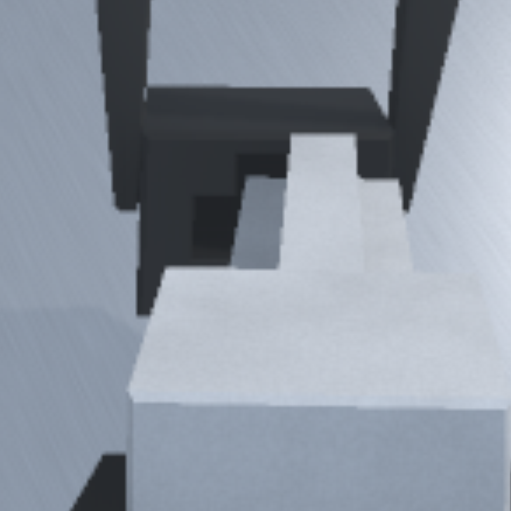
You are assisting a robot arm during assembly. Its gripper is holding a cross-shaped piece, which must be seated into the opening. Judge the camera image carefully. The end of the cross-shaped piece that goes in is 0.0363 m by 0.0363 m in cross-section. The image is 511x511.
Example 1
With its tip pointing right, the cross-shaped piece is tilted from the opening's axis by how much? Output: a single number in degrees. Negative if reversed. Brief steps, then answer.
Tip at (322, 210)
50 mm back along its center line: (320, 305)
If it were straight, that would be at (349, 302)
The difference has a component of 28.4 px left
At about 5.06 px/mm, that's 28.4 / 5.06 = 5.6 mm
Its rear end leans asin(5.6 / 50) = 6° that way, so its tip points right
=> +6
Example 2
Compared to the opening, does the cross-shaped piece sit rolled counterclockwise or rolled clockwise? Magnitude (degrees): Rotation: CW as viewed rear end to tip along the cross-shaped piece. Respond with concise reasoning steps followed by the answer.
Across its tip, its midline runs from (246, 208) to (398, 211)
Matched to the opening, that would run from (246, 207) to (398, 213)
So it's rolled about 1° counterclockwise
=> Counterclockwise, 1°
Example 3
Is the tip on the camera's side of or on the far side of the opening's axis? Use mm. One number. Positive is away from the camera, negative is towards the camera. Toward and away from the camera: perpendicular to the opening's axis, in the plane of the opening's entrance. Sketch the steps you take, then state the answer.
Tip at (322, 210), opening at (266, 227)
Gap along the axis ≈ 20.8 mm
Pushed straight in, it lands at (313, 180)
Its miss has a component of 33.7 px towards the camera
Scale that way ≈ 3.89 px/mm
Offset = 33.7 / 3.89 = 8.7 mm
=> -8.7
